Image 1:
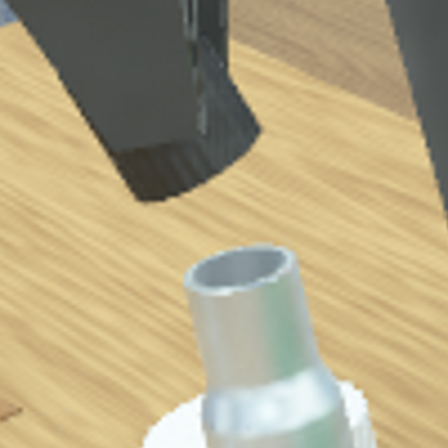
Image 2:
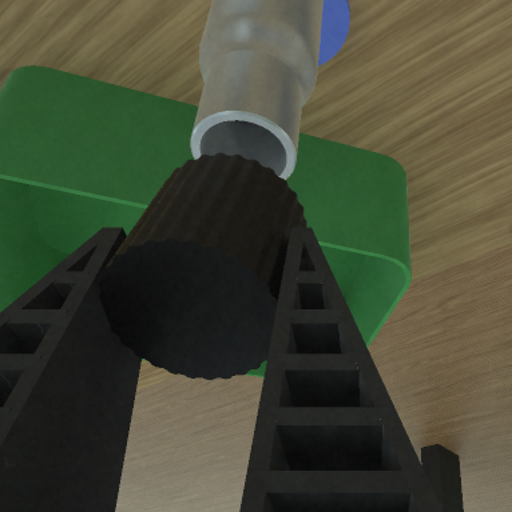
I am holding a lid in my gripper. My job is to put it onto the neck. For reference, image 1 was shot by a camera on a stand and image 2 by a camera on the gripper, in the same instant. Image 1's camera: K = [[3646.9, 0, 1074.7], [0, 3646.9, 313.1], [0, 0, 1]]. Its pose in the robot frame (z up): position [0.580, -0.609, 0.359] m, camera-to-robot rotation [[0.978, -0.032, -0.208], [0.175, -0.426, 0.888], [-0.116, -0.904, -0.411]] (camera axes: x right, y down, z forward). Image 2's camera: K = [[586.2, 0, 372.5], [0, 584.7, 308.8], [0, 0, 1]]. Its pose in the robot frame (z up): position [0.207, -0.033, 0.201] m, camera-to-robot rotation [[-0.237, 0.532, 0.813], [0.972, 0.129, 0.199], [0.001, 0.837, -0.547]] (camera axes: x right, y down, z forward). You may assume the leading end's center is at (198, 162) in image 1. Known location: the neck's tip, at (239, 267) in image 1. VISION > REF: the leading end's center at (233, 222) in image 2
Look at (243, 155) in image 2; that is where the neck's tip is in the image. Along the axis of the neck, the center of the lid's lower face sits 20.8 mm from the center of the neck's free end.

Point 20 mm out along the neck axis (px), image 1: (216, 166)
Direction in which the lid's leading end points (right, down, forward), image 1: [0.41, 0.80, 0.44]
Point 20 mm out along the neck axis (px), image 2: (230, 231)
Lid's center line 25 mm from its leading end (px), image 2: (193, 311)
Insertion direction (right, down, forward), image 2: [0.00, -0.84, 0.55]
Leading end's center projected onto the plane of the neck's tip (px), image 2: (247, 142)
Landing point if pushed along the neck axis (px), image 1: (222, 266)
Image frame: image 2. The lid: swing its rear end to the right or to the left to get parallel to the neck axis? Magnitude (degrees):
Right, 7.8°
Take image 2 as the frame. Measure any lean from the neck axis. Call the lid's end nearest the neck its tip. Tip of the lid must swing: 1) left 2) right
1
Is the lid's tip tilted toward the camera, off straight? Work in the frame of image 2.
No.
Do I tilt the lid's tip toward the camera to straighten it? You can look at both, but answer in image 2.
Yes.
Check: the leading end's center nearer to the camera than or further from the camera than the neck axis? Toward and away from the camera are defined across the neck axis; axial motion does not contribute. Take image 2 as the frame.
Nearer
